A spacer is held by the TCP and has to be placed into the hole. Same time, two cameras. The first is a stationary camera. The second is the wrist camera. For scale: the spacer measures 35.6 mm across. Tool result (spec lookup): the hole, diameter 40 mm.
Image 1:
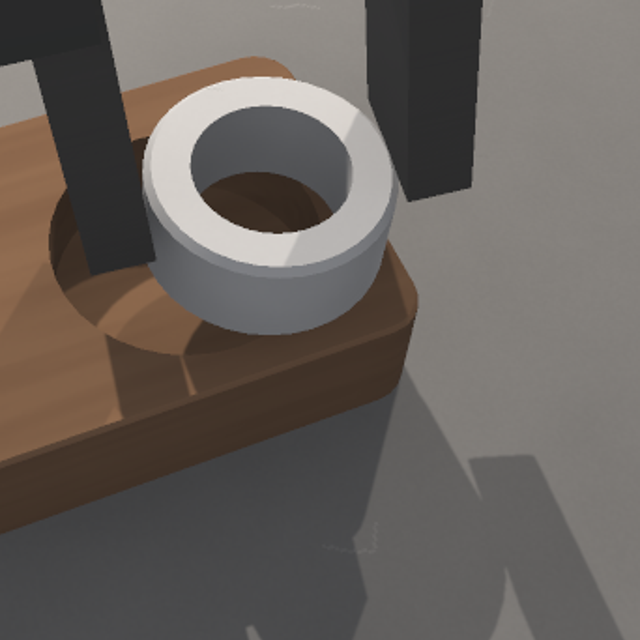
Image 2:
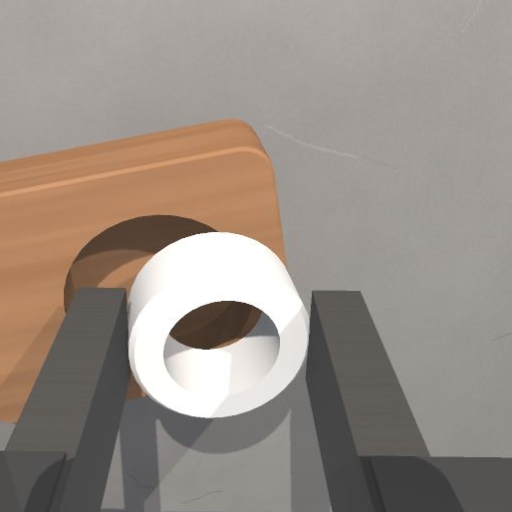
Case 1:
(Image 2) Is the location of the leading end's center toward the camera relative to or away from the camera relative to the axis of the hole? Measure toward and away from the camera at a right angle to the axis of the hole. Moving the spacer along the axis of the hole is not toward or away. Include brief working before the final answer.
Image 2: leading end at (211, 306), hole at (159, 299)
Image 1: leading end at (262, 232), hole at (186, 237)
Let g be the gap along the axis, d the offset away from image 2's camera, and s the offset to the right in image 2
s ≈ 10.8 mm
In image 2 it looks 1.9 mm out along the axis: 0.55 g + 0.83 d - 0.06 s = 1.9
In image 1 it looks 1.0 mm out along the axis: 0.58 g - 0.78 d + 0.24 s = 1.0
Solving: g = 0.7 mm, d = 2.6 mm
Answer: Away
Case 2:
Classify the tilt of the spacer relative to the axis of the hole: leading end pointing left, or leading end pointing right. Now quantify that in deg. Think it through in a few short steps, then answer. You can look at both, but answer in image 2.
Leading end at (211, 306)
10 mm back along its center line: (218, 334)
If it were straight, that would be at (216, 334)
The difference has a component of 1.9 px right
At about 5.03 px/mm, that's 1.9 / 5.03 = 0.4 mm
Its tail end leans asin(0.4 / 10) = 2° that way, so its leading end points left
Answer: Left, 2°
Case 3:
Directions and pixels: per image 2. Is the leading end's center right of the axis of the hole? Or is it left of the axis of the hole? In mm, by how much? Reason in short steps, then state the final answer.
Leading end at (211, 306), hole at (159, 299)
Gap along the axis ≈ 0.8 mm
Pushed straight in, it lands at (211, 304)
Its miss has a component of 50.9 px right
Scale that way ≈ 4.7 px/mm
Offset = 50.9 / 4.7 = 10.8 mm
Answer: Right, 10.8 mm
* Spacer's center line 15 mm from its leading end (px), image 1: (271, 167)
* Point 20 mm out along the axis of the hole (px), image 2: (162, 361)
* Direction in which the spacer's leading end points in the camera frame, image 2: [-0.14, -0.41, 0.90]
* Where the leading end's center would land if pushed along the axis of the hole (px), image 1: (262, 235)
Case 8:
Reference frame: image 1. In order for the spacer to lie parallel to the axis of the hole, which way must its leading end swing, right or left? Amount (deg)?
Right, 2°
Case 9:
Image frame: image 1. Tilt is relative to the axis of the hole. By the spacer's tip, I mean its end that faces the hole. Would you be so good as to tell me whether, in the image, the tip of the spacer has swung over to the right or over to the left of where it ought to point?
It has swung 2° over to the left.
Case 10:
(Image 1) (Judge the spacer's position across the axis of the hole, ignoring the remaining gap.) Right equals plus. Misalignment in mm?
11.1 mm
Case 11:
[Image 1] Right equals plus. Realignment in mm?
-11.1 mm
